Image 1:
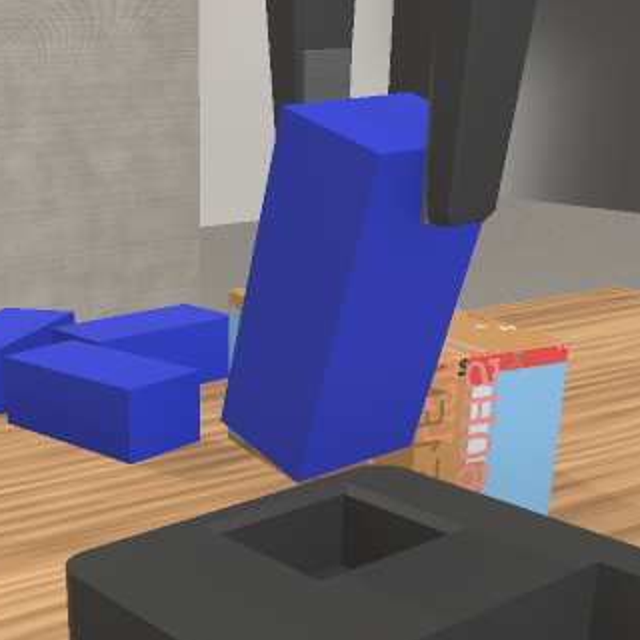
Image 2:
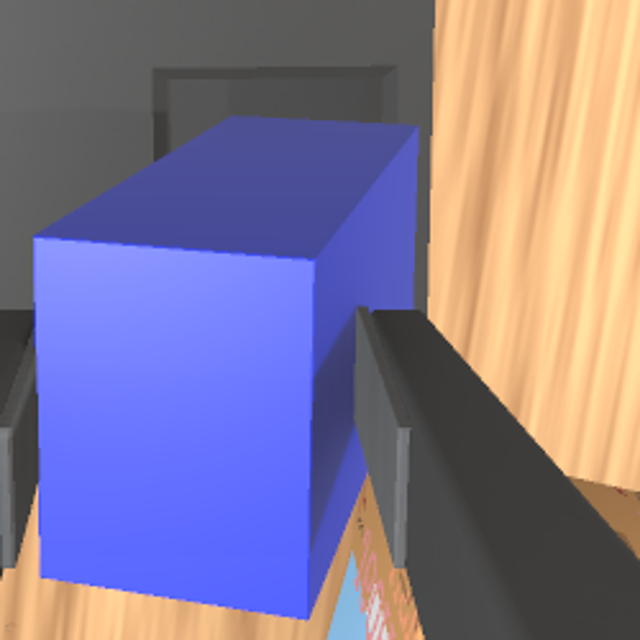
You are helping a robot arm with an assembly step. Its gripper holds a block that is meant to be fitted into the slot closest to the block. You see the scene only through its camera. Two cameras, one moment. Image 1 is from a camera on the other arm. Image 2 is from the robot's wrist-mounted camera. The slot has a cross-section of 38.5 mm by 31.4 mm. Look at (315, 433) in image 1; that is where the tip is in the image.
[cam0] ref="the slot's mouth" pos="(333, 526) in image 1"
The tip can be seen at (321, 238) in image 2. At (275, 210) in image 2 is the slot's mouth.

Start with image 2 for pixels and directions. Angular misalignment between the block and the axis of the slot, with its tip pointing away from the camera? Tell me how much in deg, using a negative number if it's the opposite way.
+6

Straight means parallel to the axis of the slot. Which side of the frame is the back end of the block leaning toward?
Left

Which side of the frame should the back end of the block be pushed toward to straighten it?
Right

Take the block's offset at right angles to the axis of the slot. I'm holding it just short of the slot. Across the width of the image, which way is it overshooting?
To the right.
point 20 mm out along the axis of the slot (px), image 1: (337, 436)
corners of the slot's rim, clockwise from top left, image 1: (215, 526), (344, 485), (453, 526), (320, 575)
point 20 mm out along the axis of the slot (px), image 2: (283, 249)
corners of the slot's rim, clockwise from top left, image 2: (166, 81), (384, 79), (380, 333), (170, 335)
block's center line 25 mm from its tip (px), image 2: (277, 292)
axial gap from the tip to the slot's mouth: 19.7 mm
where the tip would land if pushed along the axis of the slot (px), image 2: (309, 200)
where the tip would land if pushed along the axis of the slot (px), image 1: (312, 521)

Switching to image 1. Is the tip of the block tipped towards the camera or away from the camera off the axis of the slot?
away

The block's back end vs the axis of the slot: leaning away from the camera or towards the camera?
towards

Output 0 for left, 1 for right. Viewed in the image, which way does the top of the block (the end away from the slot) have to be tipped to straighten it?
0

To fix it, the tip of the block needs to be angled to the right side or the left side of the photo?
It needs to be angled to the right side.
